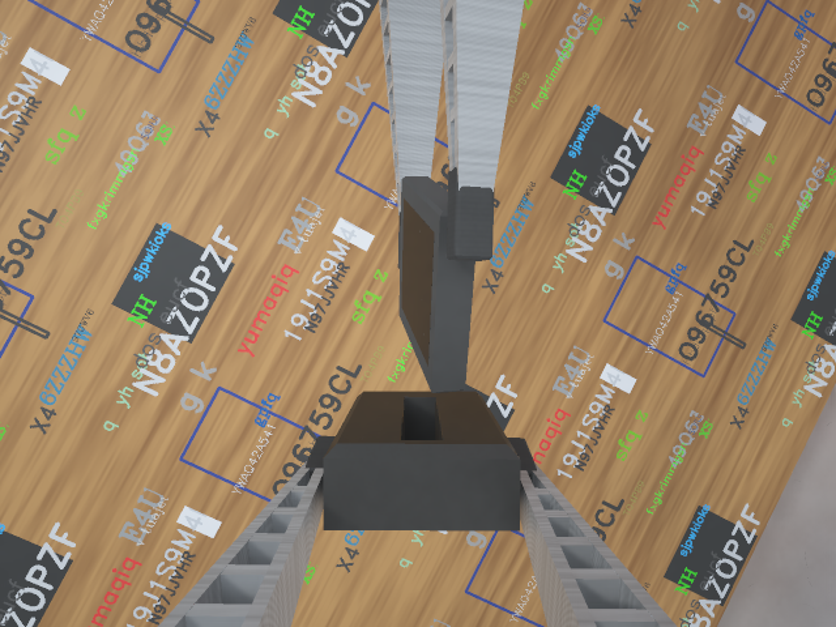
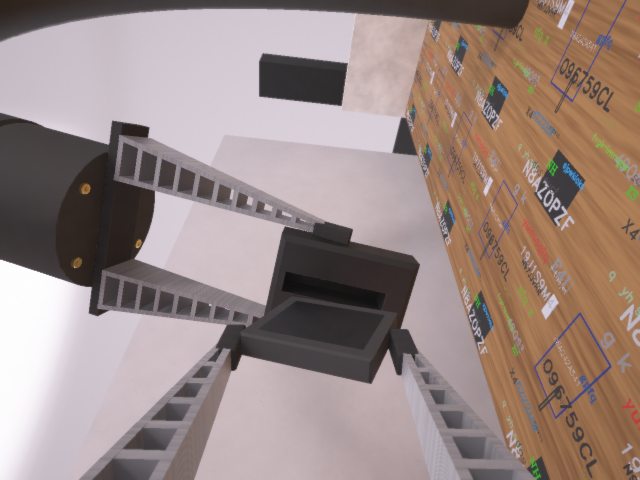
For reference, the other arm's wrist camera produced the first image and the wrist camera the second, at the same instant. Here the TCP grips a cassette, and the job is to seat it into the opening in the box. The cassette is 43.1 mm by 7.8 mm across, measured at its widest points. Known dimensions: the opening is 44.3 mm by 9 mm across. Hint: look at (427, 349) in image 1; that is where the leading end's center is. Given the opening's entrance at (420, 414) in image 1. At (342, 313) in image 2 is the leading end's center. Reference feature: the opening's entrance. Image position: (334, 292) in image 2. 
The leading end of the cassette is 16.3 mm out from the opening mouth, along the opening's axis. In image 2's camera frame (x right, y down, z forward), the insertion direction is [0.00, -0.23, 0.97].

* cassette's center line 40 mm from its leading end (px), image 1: (434, 195)
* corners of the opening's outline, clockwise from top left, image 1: (405, 396), (435, 397), (442, 439), (400, 439)
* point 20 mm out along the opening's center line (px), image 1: (421, 336)
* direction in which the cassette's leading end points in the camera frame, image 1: [-0.03, 0.92, 0.40]
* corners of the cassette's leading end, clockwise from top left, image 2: (294, 297), (395, 314), (394, 329), (294, 312)
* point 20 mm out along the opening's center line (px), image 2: (335, 311)
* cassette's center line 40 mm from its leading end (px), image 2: (302, 356)
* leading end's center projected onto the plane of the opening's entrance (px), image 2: (340, 297)
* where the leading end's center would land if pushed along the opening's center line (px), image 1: (427, 411)
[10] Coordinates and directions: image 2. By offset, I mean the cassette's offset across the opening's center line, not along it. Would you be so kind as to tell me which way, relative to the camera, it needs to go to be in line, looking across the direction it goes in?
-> Toward the camera
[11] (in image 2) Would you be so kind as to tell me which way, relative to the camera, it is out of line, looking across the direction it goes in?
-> Away from the camera
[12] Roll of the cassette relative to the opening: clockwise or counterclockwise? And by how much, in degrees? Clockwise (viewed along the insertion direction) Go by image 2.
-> counterclockwise, 11.7 degrees
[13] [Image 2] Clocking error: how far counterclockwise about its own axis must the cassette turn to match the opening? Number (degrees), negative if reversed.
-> -11.7
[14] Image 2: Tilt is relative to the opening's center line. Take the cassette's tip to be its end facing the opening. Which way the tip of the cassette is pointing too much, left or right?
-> It points too much to the right.
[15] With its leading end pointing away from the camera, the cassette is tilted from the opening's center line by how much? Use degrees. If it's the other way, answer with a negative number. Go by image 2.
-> 5.8
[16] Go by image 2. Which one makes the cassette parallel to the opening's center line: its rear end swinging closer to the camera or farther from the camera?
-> farther
